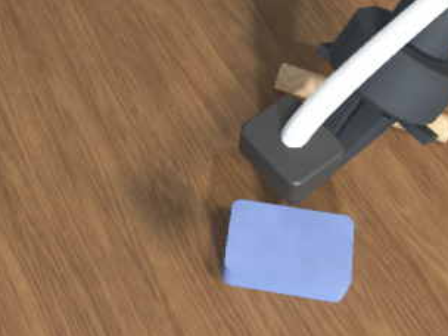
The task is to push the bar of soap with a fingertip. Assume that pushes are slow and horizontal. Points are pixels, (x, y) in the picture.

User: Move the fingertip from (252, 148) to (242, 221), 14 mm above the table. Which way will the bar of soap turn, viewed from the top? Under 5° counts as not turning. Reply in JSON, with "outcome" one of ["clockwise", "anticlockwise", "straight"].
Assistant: {"outcome": "anticlockwise"}

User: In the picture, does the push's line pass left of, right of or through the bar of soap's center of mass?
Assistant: Left of it

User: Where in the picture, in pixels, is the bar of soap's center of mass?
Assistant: (287, 250)

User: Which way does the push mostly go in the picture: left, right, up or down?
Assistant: down
